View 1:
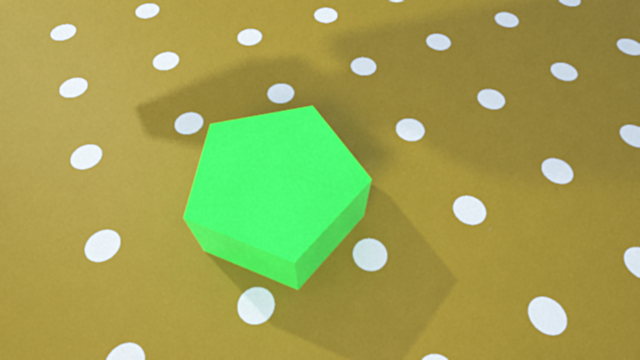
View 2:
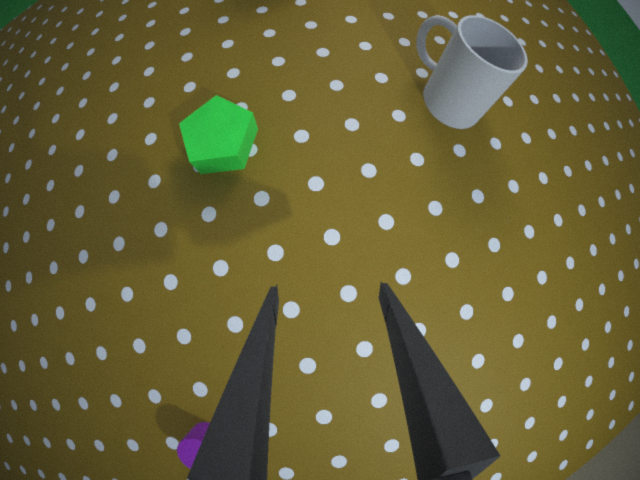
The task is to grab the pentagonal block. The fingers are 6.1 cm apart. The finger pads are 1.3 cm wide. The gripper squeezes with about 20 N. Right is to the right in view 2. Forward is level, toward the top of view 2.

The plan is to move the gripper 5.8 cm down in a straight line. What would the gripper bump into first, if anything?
Nothing
